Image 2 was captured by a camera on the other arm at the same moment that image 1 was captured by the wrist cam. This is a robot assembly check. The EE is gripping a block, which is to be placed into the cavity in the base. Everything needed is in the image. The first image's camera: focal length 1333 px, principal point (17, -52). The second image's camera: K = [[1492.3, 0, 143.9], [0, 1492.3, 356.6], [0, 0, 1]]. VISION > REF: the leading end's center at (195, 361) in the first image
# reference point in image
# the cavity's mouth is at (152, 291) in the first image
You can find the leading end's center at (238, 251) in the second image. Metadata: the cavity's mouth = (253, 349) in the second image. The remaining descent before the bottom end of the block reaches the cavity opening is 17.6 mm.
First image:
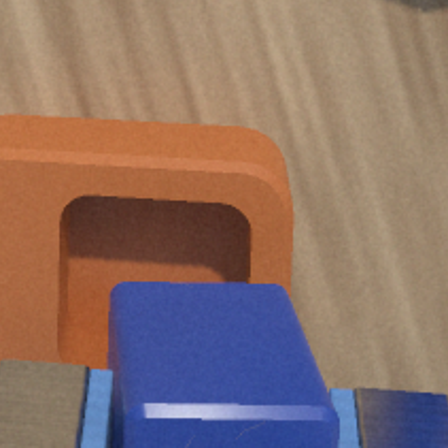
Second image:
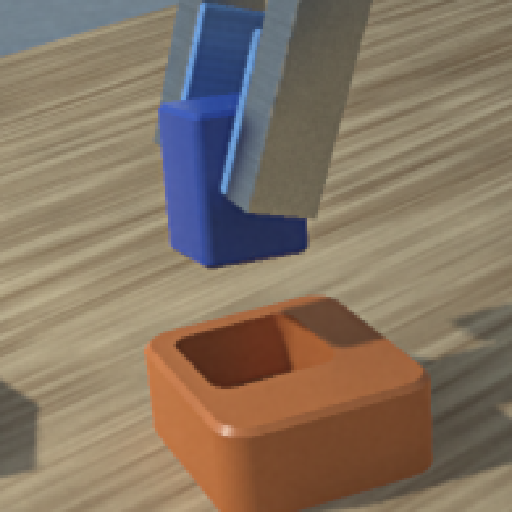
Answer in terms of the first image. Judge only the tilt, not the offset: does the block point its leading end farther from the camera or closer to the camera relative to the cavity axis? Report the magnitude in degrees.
4° closer

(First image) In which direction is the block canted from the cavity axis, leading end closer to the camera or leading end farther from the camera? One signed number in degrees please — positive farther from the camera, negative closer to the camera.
-4

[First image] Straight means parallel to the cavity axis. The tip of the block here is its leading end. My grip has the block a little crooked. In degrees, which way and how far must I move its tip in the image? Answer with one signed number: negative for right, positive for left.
-8°

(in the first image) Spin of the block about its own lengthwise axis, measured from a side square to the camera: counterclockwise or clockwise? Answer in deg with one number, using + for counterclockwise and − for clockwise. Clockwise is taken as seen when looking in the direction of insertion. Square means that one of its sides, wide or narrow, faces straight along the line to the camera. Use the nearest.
-14

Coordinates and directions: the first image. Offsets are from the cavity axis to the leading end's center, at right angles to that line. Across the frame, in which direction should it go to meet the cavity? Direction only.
left

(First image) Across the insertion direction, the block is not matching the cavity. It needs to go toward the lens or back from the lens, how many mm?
Toward the lens, 0.8 mm.

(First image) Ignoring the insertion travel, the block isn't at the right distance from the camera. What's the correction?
Bring it closer to the camera.
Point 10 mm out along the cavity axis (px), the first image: (149, 322)
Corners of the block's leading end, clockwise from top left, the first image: (117, 285), (279, 287), (271, 435), (113, 432)
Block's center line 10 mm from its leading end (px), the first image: (206, 407)
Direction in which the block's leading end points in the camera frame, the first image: [0.01, -0.21, 0.98]
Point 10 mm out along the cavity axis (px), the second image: (249, 300)
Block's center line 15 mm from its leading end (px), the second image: (232, 171)
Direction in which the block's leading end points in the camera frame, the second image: [0.09, 0.95, 0.30]
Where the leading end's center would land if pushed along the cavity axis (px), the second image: (246, 336)
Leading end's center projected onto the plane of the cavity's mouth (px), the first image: (197, 301)

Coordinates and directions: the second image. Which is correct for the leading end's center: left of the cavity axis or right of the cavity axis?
Left

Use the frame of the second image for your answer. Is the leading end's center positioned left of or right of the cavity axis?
Left
